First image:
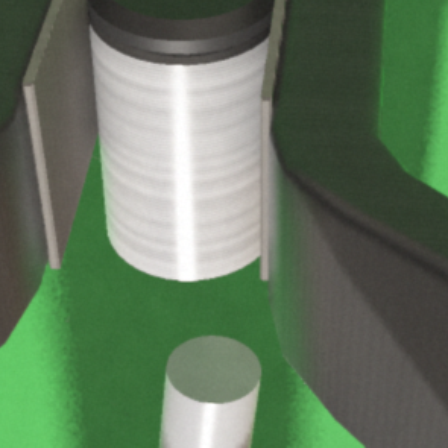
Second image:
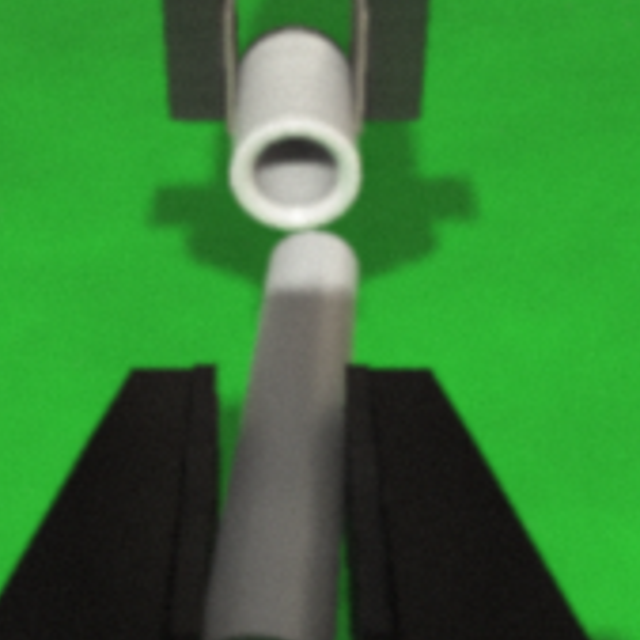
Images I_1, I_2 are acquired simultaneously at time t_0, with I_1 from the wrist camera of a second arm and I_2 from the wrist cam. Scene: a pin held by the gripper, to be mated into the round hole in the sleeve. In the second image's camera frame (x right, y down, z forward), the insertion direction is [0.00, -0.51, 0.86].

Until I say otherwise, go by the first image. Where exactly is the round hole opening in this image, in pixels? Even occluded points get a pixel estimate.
(193, 222)

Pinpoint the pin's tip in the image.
(214, 369)

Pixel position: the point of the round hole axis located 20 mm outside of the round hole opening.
(199, 381)

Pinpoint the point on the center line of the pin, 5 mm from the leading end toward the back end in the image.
(209, 408)

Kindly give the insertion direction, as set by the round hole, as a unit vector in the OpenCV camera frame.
[0.07, -0.80, -0.59]

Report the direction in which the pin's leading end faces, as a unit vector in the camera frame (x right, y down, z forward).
[0.16, -0.84, -0.52]

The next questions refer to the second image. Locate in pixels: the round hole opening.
(295, 178)

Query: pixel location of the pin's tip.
(313, 270)

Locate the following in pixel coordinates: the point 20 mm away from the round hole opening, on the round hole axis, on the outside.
(298, 296)

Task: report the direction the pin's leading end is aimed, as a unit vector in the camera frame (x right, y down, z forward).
[0.09, -0.43, 0.90]

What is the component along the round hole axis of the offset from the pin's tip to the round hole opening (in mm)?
17.2 mm

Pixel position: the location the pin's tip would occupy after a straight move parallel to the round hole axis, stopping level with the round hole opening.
(310, 172)

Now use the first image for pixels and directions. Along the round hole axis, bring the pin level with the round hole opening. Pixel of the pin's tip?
(210, 230)

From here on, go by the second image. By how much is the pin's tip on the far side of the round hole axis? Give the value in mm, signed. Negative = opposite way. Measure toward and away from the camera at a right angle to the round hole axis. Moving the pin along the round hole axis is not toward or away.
-0.8

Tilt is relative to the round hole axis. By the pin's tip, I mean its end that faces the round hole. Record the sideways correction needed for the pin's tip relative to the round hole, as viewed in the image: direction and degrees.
Left, 5.1°

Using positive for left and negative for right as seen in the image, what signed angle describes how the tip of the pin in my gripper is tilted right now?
-5.1°

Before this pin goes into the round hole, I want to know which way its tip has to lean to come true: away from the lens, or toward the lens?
Toward the lens

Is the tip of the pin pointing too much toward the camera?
No

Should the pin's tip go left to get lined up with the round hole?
Yes

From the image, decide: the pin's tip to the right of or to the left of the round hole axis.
Right
